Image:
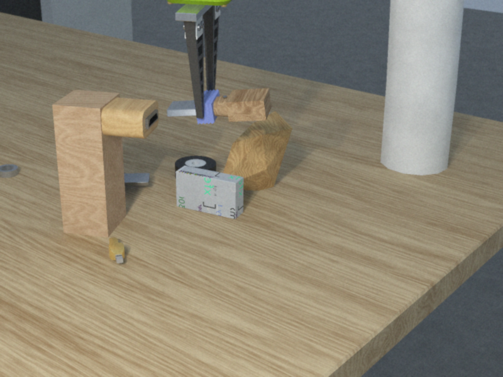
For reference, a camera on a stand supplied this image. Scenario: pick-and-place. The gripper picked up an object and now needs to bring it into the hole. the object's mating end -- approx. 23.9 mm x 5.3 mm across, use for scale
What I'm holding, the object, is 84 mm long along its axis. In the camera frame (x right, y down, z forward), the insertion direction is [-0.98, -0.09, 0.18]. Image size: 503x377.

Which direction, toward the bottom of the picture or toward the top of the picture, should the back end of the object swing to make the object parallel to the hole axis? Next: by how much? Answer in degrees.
7° down
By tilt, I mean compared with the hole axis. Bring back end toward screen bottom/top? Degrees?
Toward screen bottom, 7°
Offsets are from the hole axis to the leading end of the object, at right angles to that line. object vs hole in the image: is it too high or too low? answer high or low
high
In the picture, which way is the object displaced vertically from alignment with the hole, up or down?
Up
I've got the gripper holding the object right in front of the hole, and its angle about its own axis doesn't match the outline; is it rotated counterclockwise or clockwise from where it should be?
It's rotated 7° counterclockwise from where it should be.
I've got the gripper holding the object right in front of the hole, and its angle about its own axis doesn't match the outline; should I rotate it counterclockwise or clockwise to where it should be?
Rotate it 7° clockwise.
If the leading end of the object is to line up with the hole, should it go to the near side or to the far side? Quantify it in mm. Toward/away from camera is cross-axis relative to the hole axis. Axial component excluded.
Hard to tell from this view: somewhere between 1.0 mm to the near side and 11.0 mm to the far side. A closer look or another angle would help.
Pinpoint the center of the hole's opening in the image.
(153, 119)
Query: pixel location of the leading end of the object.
(170, 108)
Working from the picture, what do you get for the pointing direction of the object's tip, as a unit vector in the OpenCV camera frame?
[-0.97, 0.02, 0.23]
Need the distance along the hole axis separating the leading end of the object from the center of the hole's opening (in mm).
15.4
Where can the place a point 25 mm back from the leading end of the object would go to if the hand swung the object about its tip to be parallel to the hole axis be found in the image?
(199, 110)
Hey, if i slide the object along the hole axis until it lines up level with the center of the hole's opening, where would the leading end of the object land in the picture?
(152, 106)
